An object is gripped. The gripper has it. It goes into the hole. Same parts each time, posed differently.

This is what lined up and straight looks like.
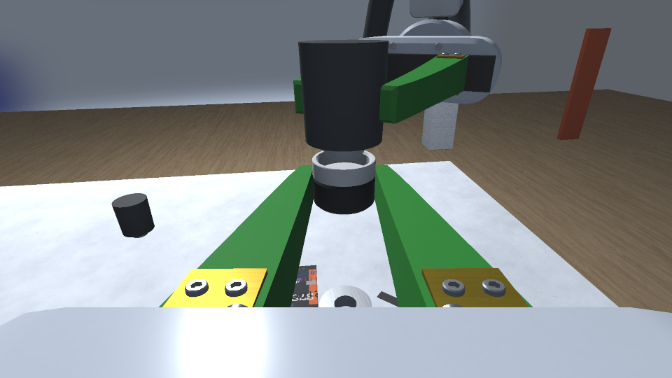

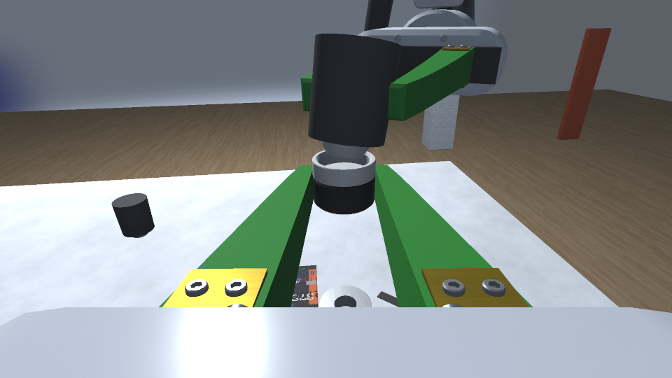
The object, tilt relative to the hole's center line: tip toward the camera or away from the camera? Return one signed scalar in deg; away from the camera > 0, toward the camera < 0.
-9

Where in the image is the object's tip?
[344, 154]

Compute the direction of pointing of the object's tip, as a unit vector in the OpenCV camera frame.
[-0.12, 0.95, 0.29]

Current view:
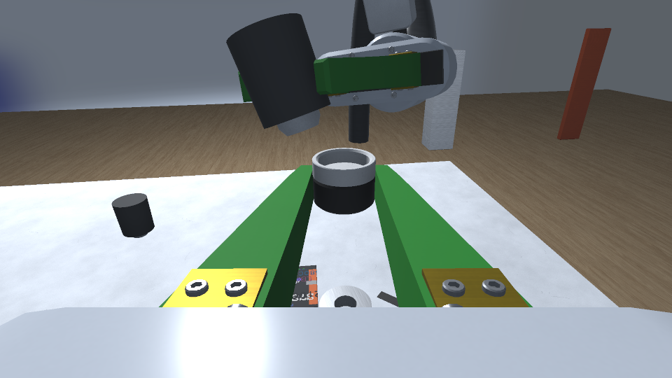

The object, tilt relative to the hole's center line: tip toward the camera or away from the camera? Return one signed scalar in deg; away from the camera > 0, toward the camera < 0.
-11

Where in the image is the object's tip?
[302, 130]

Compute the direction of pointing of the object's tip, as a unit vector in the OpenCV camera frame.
[0.34, 0.91, 0.26]

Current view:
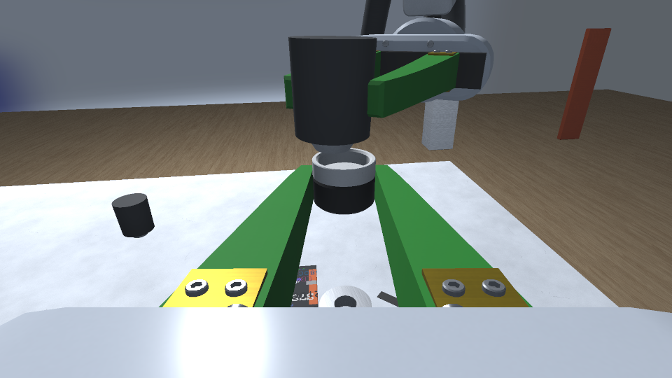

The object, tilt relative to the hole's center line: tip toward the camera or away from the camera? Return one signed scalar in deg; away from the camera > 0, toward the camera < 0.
1

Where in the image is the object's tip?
[332, 147]

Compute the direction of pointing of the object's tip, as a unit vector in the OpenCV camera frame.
[-0.01, 0.90, 0.44]

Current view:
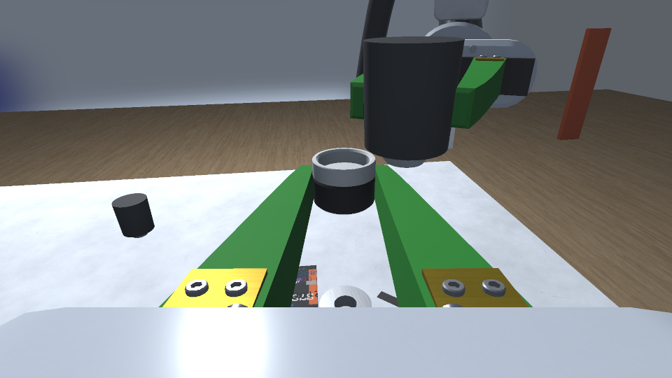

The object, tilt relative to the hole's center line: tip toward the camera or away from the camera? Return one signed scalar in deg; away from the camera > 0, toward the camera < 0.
2

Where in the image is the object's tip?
[404, 160]

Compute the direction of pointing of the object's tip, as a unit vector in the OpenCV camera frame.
[0.02, 0.89, 0.46]
